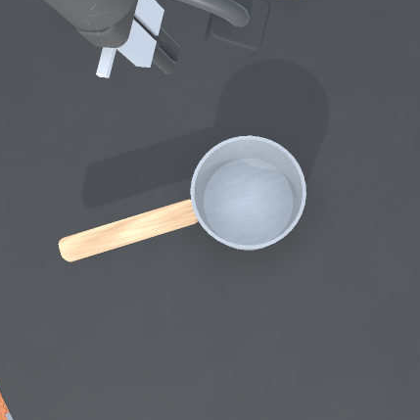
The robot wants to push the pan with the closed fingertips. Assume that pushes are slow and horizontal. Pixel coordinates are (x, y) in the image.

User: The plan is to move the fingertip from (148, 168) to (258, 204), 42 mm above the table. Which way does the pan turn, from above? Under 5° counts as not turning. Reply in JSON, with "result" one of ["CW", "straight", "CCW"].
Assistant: {"result": "straight"}
